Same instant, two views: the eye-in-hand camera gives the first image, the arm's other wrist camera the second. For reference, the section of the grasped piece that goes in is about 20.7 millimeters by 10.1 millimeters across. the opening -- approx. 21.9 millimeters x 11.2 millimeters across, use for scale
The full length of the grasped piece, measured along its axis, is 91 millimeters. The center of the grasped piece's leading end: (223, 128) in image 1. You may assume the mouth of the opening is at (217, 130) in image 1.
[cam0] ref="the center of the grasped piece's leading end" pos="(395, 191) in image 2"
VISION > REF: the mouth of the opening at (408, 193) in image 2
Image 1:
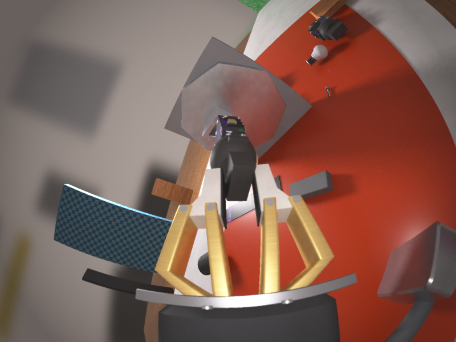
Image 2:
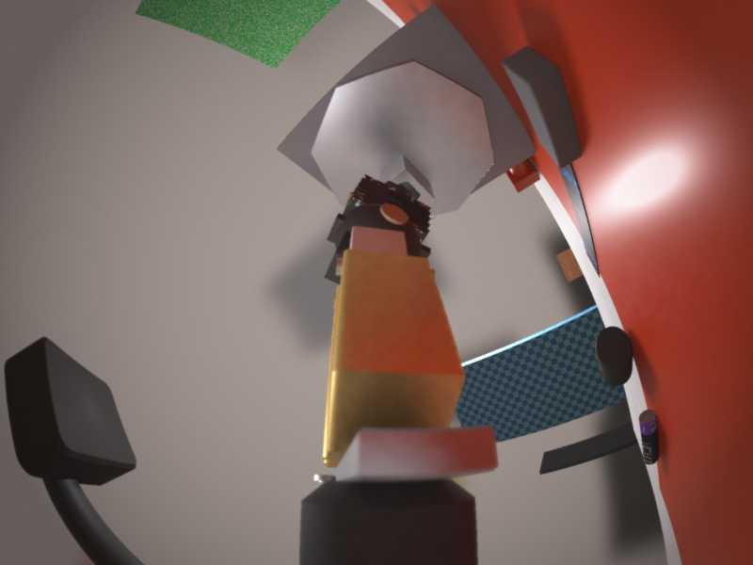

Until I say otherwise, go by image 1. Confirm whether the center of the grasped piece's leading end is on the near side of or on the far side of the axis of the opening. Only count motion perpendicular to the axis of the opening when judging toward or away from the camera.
Near side
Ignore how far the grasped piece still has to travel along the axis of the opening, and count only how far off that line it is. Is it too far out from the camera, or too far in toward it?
Too far in toward the camera, 12.2 mm.
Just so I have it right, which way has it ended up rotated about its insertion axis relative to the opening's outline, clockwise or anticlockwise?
Anticlockwise
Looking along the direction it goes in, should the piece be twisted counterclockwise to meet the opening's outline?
No.
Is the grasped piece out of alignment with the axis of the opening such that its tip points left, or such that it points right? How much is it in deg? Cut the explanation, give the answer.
Left, 6°
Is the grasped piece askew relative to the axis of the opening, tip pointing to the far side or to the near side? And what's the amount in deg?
Far side, 13°
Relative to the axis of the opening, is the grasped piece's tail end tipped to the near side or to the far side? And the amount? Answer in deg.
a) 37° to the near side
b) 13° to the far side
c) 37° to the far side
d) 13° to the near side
d
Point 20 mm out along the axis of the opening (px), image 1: (217, 141)
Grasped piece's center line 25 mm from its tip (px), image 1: (226, 138)
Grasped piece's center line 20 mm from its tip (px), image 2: (391, 204)
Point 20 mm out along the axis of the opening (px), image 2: (410, 209)
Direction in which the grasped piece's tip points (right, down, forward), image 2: [0.18, -0.64, 0.75]
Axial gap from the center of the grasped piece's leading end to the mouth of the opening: 13.2 mm
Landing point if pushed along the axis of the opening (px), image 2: (394, 180)
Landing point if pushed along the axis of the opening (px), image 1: (223, 121)
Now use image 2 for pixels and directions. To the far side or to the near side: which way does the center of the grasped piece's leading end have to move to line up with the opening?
Far side
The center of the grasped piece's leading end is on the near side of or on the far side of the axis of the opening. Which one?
Near side
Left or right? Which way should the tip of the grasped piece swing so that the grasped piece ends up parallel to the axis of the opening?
Left
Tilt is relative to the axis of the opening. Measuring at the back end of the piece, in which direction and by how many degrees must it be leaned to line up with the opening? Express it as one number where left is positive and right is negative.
-9°
